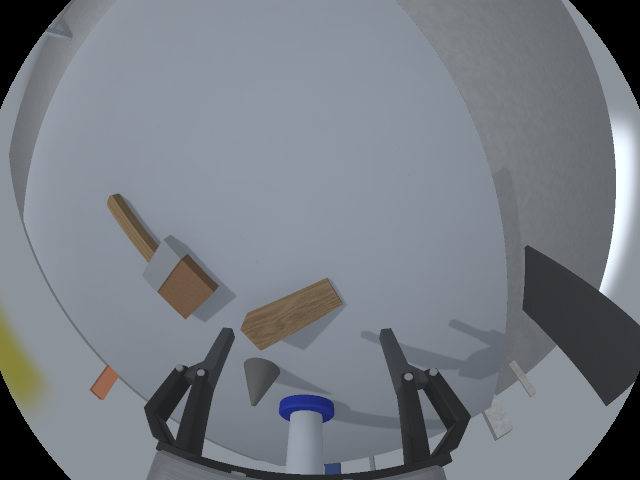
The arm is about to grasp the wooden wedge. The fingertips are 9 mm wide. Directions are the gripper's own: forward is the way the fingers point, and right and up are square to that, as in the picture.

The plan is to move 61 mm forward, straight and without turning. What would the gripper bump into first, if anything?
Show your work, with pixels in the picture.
Path of the gripper's tip: (305, 337) to (308, 287)
Height above the table: 68 mm to 7 mm
Nothing is in the way.
Answer: Nothing
